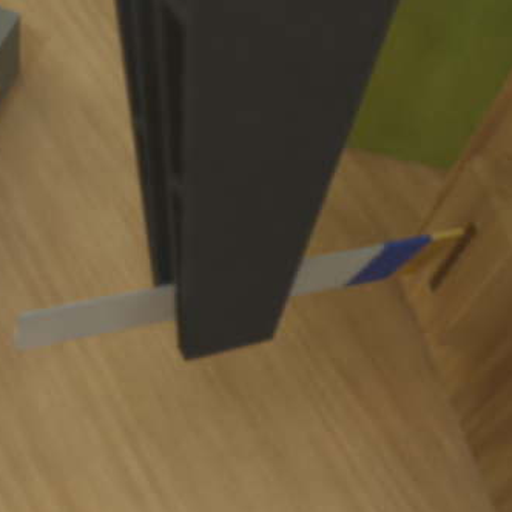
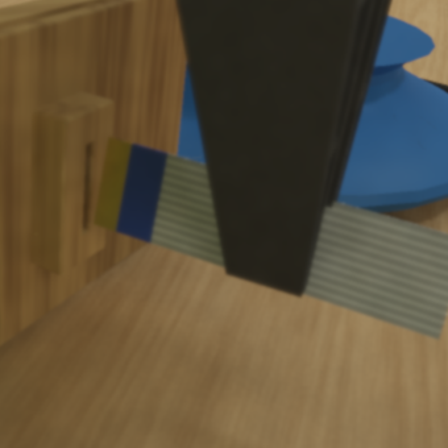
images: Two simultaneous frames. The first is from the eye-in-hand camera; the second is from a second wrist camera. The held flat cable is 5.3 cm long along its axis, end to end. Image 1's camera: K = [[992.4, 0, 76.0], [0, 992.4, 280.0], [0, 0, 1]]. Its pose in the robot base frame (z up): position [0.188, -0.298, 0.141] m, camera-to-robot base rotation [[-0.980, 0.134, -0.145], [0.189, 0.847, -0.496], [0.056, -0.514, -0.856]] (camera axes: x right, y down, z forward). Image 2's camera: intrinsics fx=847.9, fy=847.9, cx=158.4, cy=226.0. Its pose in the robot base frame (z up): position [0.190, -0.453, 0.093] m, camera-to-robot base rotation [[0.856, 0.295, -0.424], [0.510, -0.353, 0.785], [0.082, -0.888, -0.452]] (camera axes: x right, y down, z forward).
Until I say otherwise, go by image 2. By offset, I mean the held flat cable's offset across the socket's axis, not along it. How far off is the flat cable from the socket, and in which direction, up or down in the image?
2 mm up

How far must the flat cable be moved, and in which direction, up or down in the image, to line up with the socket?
2 mm down

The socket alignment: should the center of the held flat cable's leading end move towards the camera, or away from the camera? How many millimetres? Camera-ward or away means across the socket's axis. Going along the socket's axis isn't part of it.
1 mm away

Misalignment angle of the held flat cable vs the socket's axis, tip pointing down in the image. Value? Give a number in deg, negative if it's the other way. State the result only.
1

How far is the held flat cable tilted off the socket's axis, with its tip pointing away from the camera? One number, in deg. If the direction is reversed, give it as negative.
-3

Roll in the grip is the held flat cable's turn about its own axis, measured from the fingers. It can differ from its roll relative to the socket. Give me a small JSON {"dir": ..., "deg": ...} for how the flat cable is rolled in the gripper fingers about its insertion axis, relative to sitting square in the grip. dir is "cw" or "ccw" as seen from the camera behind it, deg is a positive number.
{"dir": "cw", "deg": 29}

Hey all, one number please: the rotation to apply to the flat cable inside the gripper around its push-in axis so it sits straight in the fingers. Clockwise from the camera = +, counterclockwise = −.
-29°

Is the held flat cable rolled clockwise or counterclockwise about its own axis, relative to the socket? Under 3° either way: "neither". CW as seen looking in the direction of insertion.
clockwise
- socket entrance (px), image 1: [449, 258]
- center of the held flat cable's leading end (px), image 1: [437, 252]
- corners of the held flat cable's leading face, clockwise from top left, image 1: [413, 268], [462, 228], [464, 233], [414, 273]
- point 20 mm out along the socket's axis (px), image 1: [297, 280]
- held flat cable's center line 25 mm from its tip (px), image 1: [245, 289]
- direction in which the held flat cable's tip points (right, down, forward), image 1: [0.97, -0.18, 0.16]
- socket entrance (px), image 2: [88, 189]
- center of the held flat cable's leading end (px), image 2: [101, 180]
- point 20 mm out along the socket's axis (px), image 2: [201, 227]
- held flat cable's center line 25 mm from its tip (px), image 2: [253, 228]
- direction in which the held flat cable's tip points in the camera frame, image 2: [-0.88, -0.29, 0.38]
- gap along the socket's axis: 2 mm
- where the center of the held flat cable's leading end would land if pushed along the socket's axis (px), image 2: [88, 176]
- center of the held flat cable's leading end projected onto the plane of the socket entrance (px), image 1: [455, 249]
